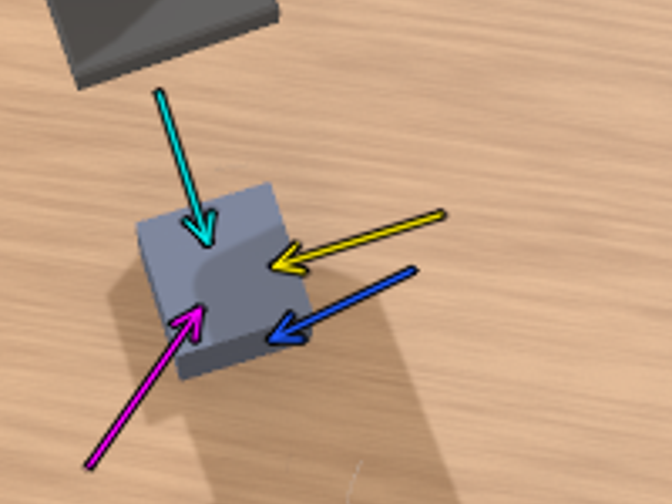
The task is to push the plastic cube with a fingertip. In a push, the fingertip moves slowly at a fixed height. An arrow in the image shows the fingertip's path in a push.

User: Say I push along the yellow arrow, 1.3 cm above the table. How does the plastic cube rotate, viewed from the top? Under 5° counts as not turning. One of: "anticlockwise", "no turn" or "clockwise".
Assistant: no turn
